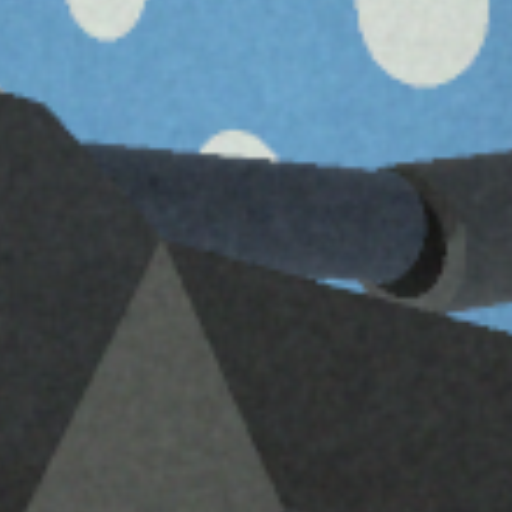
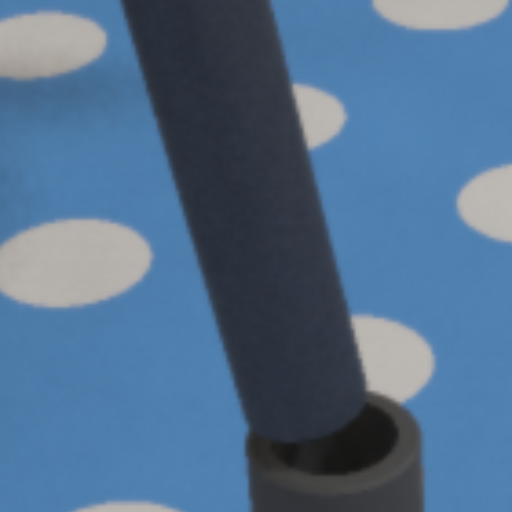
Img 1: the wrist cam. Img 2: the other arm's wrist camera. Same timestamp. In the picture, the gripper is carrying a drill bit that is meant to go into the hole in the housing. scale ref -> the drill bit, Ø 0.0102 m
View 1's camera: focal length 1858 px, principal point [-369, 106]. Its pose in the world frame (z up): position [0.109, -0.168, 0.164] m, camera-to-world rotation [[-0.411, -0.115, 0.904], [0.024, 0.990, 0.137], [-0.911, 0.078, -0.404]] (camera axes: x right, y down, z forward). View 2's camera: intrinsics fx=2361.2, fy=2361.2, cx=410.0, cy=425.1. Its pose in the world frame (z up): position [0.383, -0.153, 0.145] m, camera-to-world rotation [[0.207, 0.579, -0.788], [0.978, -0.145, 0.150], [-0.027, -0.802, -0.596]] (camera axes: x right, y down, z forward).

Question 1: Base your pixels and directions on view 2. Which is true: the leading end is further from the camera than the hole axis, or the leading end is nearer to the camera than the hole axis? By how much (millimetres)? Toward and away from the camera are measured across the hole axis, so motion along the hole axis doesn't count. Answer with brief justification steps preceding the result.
View 2: leading end at [308, 409], hole at [333, 435]
View 1: leading end at [388, 227], hole at [399, 241]
Let g be the gap along the axis, d the offset away from view 2's camera, and s the offset to the right in view 2
s ≈ -1.9 mm
In view 2 it looks 2.2 mm out along the axis: 0.8 g + 0.6 d = 2.2
In view 1 it looks 0.7 mm out along the axis: 0.7 g - 0.65 d + 0.3 s = 0.7
Solving: g = 2.3 mm, d = 0.6 mm
=> 0.6 mm further
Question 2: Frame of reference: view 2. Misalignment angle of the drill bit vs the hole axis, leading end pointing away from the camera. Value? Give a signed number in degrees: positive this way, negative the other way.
+2
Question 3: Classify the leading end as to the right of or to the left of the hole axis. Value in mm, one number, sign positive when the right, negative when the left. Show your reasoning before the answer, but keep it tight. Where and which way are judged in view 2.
Leading end at [308, 409], hole at [333, 435]
Gap along the axis ≈ 2.3 mm
Pushed straight in, it lands at [309, 433]
Its miss has a component of 23.3 px to the left
Scale that way ≈ 12.44 px/mm
Offset = 23.3 / 12.44 = 1.9 mm
=> -1.9
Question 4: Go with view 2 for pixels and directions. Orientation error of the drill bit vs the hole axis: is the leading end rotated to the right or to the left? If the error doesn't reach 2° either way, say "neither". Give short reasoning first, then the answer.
Leading end at [308, 409]
30 mm back along its center line: [221, 92]
If it were straight, that would be at [286, 75]
The difference has a component of 66.1 px to the left
At about 13.87 px/mm, that's 66.1 / 13.87 = 4.8 mm
Its back end leans asin(4.8 / 30) = 9° that way, so its leading end points to the right
=> right
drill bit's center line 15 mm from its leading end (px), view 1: [261, 216]
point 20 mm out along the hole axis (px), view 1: [230, 266]
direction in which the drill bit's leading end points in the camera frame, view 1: [0.91, 0.09, 0.41]
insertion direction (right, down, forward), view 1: [0.91, -0.08, 0.40]
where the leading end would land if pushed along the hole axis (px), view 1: [407, 224]
